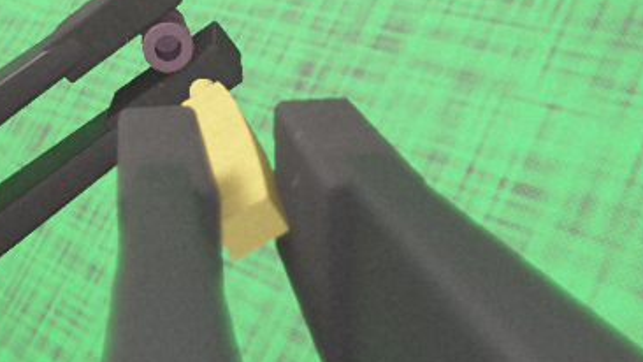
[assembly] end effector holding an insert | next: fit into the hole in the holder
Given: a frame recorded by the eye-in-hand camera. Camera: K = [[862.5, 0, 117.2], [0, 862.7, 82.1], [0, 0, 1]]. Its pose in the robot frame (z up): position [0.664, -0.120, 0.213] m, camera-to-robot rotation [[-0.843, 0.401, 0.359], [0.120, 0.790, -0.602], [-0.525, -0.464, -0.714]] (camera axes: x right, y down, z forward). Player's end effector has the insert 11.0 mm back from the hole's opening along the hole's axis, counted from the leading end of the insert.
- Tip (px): [203, 91]
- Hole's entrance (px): [168, 48]
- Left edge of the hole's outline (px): [154, 48]
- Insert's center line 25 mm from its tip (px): [217, 133]
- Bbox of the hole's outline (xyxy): [154, 34, 181, 61]
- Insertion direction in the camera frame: [0.01, -0.25, 0.97]
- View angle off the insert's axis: 16°
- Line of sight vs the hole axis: 13°
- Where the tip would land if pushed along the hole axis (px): [197, 76]

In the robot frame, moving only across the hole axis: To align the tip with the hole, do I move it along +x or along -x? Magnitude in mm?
2.2 mm +x

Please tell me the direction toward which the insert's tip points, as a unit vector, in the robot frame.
[0.24, -0.78, -0.58]

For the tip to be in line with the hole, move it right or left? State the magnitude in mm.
5.9 mm left

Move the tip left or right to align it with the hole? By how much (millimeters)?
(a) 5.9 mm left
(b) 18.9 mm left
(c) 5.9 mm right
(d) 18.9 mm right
a

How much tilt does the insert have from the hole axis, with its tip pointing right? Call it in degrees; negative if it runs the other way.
0

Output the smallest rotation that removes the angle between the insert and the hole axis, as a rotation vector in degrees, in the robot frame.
[0, 0, 0]

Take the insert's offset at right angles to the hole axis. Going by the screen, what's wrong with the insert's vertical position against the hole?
It's low

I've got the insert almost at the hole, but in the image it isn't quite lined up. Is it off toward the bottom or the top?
bottom
